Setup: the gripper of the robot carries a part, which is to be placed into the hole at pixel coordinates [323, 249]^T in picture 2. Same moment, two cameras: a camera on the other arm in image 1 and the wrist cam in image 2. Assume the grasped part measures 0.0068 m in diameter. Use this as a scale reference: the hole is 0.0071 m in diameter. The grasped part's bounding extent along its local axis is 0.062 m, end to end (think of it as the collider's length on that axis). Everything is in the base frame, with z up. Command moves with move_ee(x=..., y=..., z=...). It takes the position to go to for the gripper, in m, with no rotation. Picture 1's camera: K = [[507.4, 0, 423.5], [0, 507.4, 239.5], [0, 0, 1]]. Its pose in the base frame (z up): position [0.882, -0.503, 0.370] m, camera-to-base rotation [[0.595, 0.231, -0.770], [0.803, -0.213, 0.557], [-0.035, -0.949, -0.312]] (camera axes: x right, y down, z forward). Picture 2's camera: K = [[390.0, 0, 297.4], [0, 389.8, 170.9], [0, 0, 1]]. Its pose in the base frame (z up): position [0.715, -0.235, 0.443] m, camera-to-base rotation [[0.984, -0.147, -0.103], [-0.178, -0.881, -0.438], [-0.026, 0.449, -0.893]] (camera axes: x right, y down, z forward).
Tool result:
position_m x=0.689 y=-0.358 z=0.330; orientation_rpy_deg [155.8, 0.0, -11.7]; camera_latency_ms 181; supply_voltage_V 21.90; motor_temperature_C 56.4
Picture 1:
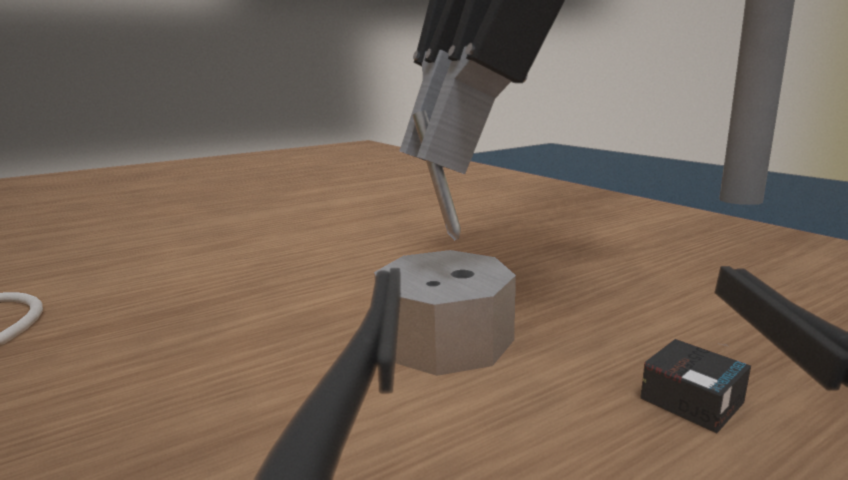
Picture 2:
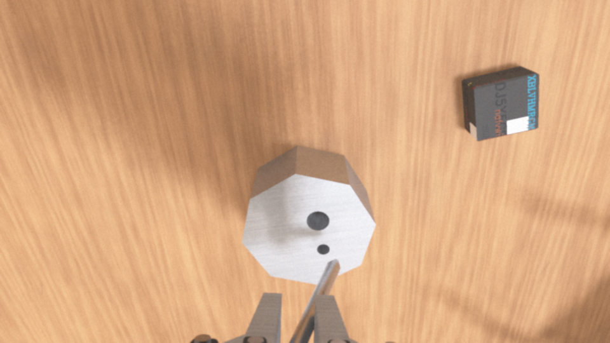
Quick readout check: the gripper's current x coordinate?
0.689
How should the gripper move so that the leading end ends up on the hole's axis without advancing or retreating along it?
move_ee(x=0.682, y=-0.367, z=0.330)
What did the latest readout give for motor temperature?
56.4 C
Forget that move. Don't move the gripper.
move_ee(x=0.689, y=-0.358, z=0.330)
